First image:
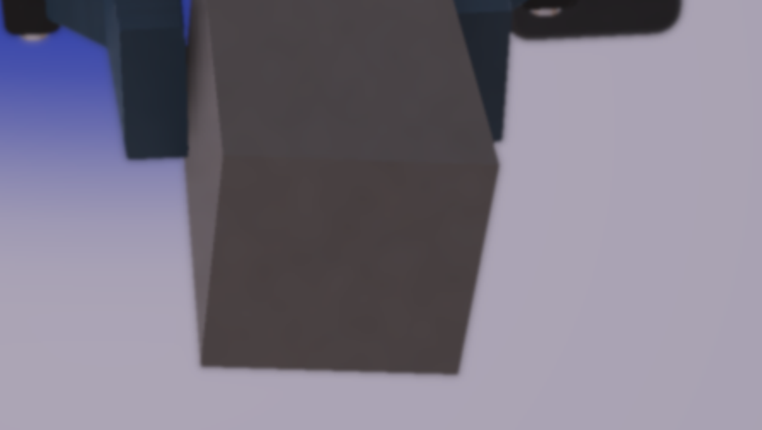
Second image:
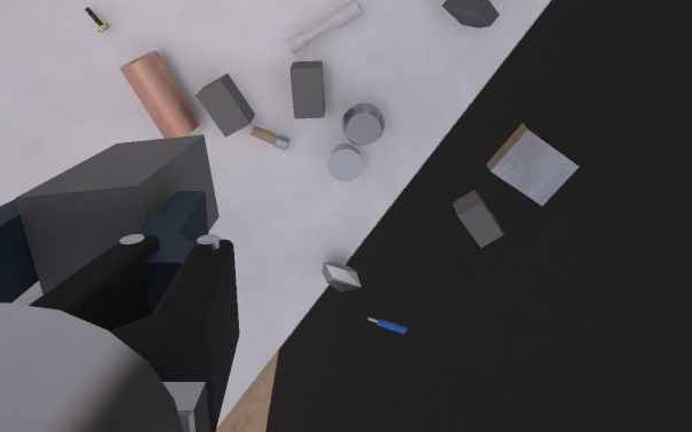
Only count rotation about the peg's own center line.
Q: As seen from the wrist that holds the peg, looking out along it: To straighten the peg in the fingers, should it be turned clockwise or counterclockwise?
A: Clockwise
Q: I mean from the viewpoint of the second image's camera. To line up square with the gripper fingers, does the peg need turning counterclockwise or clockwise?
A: Clockwise
